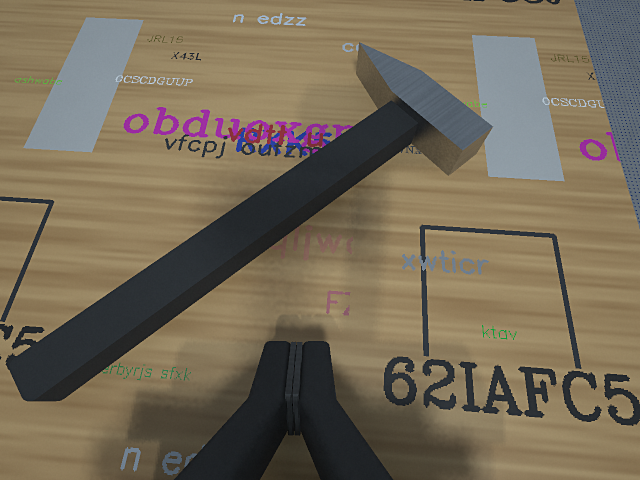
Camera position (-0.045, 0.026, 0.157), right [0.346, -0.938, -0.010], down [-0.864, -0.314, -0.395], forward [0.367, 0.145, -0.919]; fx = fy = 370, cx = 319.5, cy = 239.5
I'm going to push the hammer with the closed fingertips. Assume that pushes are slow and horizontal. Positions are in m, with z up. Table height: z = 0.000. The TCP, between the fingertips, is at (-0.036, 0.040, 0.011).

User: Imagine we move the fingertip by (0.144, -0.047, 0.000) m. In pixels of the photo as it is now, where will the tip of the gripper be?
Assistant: (490, 112)

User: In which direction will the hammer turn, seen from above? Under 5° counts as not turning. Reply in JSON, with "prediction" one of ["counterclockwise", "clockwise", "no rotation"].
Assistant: {"prediction": "counterclockwise"}
